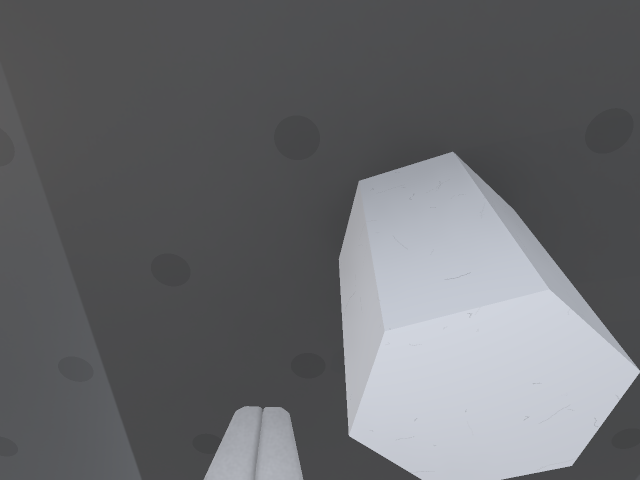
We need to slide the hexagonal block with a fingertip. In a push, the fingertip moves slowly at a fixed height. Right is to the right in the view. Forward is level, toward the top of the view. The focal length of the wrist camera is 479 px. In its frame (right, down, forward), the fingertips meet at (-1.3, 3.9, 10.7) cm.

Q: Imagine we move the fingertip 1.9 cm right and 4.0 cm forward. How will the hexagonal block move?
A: It slides, and turns clockwise by about 20° (seen from above).

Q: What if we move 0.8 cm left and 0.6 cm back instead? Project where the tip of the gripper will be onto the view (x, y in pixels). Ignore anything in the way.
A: (232, 431)
